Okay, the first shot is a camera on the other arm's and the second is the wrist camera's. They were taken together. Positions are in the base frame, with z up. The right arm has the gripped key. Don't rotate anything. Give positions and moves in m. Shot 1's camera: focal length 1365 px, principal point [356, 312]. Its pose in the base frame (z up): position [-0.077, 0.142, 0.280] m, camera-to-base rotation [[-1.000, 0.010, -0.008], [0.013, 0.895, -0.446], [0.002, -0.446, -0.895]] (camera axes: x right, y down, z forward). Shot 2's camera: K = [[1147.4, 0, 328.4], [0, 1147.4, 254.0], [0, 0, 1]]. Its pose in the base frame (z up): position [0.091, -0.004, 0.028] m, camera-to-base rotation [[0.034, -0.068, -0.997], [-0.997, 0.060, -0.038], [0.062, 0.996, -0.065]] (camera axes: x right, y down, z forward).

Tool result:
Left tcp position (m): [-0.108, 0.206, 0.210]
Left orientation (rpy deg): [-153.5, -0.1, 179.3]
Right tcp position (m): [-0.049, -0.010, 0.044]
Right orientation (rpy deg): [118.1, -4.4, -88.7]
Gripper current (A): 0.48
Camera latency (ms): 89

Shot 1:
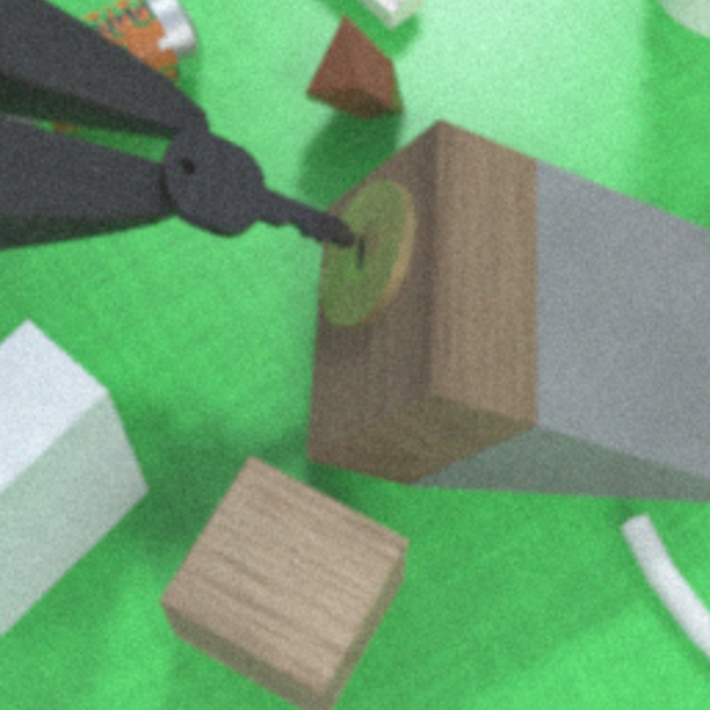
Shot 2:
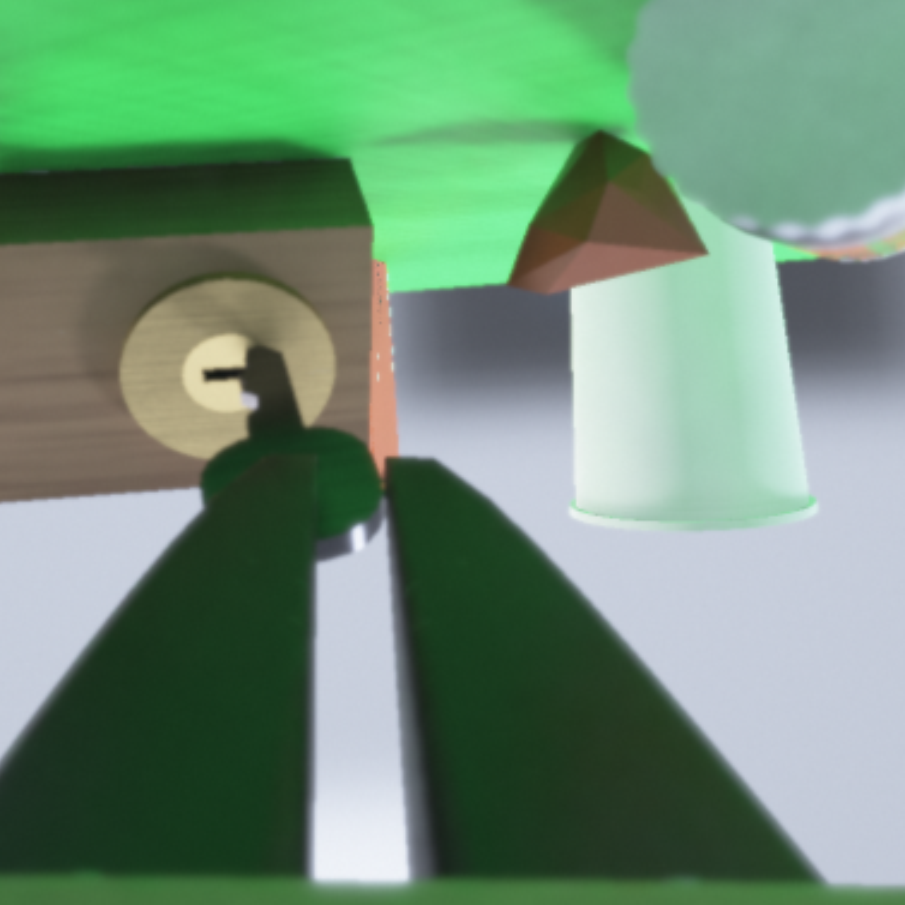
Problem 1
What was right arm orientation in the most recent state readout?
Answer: [118.1, -4.4, -88.7]
